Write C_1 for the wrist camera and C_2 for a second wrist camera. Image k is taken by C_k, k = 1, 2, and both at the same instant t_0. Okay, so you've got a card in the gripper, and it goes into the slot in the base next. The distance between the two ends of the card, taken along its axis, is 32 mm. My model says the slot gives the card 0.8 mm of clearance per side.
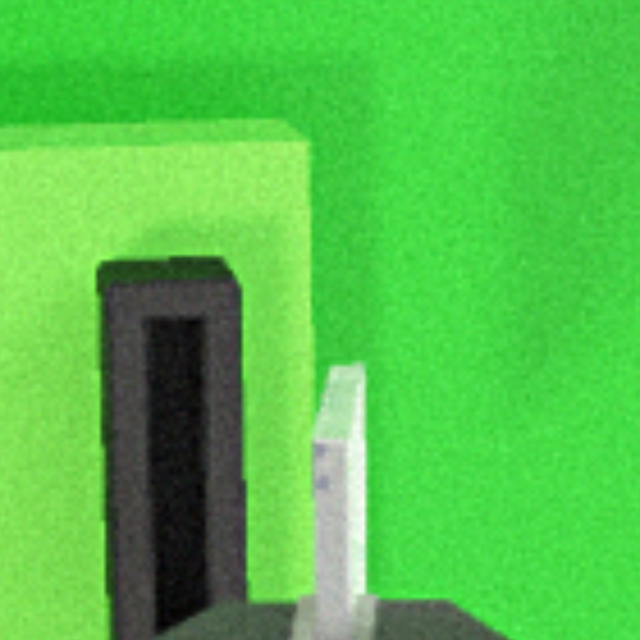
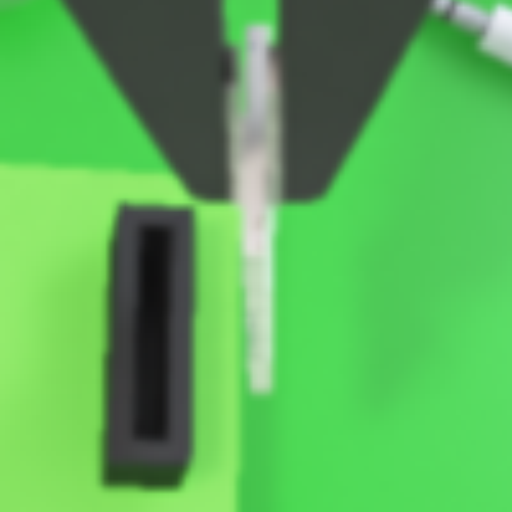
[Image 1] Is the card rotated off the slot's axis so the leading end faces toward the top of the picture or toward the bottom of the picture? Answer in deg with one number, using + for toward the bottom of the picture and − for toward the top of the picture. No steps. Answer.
4

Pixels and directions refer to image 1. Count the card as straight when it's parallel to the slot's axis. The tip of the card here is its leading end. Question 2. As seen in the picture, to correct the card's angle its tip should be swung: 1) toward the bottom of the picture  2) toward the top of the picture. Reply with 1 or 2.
2

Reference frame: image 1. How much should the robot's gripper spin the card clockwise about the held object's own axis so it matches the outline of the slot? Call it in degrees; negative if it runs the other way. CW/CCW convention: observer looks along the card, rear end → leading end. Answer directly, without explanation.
0

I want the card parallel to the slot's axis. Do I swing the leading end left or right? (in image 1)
Left

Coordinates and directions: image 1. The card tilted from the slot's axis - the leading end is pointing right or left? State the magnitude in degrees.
10 degrees right
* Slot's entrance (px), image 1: [179, 499]
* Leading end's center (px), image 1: [349, 545]
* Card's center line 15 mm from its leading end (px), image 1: [343, 593]
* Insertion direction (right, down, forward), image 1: [-0.16, -0.13, 0.98]
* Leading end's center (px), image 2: [262, 287]
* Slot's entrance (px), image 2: [153, 329]
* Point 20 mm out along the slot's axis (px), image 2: [174, 260]
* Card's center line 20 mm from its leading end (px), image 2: [258, 197]
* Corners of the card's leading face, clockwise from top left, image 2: [253, 187], [273, 187], [271, 392], [250, 392]
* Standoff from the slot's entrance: 14.6 mm
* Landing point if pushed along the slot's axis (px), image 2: [241, 335]
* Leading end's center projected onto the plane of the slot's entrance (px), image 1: [319, 494]
